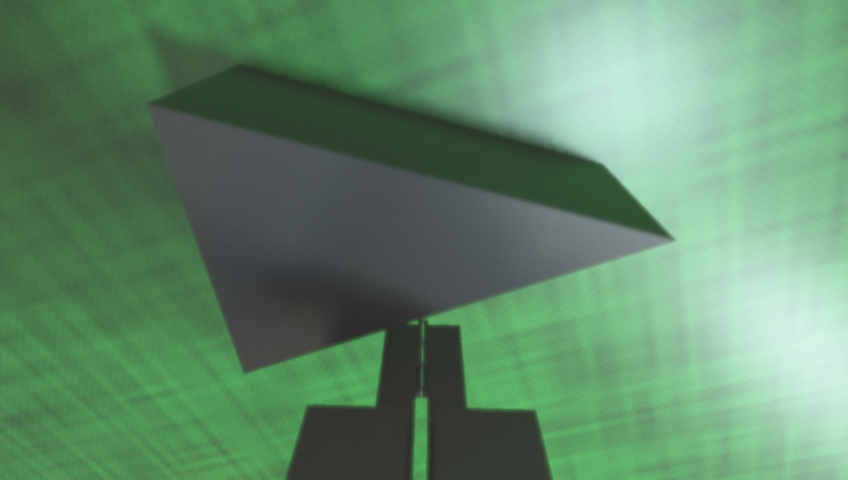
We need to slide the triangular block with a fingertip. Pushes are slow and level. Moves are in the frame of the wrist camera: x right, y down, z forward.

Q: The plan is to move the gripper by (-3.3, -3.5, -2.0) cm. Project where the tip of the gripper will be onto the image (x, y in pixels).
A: (252, 177)

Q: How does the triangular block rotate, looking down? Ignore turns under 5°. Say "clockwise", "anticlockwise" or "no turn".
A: clockwise
